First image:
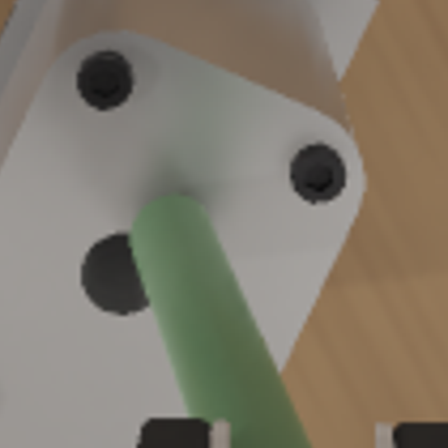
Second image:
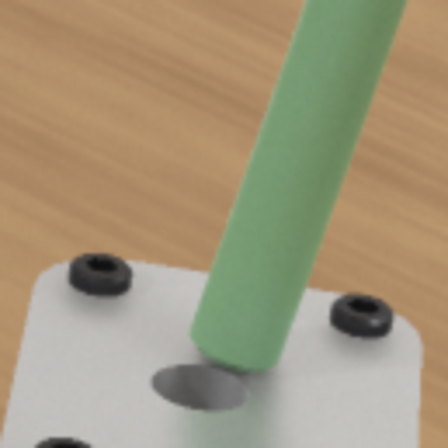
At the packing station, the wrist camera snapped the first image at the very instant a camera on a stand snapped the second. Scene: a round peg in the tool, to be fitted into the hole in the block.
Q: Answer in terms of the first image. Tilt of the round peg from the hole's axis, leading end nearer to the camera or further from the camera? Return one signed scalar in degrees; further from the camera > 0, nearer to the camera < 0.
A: -1

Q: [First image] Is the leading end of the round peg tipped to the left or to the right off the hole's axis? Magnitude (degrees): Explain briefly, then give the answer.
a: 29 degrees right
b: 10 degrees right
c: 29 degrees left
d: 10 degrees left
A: Leading end at (169, 231)
30 mm back along its center line: (233, 393)
If it were straight, that would be at (172, 389)
The difference has a component of 61.5 px to the right
At about 12.21 px/mm, that's 61.5 / 12.21 = 5.0 mm
Its rear end leans asin(5.0 / 30) = 10° that way, so its leading end points to the left
=> d

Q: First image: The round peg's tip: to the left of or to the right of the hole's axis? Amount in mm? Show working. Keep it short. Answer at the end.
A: Leading end at (169, 231), hole at (123, 273)
Gap along the axis ≈ 0.7 mm
Pushed straight in, it lands at (169, 228)
Its miss has a component of 45.9 px to the right
Scale that way ≈ 10.13 px/mm
Offset = 45.9 / 10.13 = 4.5 mm
=> 4.5 mm right

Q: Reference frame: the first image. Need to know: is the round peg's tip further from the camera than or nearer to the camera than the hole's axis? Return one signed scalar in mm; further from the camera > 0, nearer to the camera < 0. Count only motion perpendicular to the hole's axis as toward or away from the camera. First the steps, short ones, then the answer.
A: The first image: leading end at (169, 231), hole at (123, 273)
The second image: leading end at (231, 352), hole at (200, 387)
Let g be the gap along the axis, d the offset away from the first image's camera, and s the offset to the right in the first image
s ≈ 4.5 mm
In the first image it looks -4.0 mm out along the axis: 0.42 g + 0.91 d - 0.03 s = -4.0
In the second image it looks 3.3 mm out along the axis: 0.9 g - 0.4 d + 0.18 s = 3.3
Solving: g = 0.7 mm, d = -4.6 mm
=> -4.6
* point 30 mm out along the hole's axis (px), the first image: (115, 439)
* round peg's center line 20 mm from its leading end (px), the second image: (306, 142)
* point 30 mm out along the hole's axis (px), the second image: (256, 59)
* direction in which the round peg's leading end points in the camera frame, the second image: [-0.33, 0.93, 0.19]
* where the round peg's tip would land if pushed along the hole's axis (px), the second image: (230, 360)

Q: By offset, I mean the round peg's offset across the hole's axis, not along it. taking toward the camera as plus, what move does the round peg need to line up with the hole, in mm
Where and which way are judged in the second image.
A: +6.1 mm
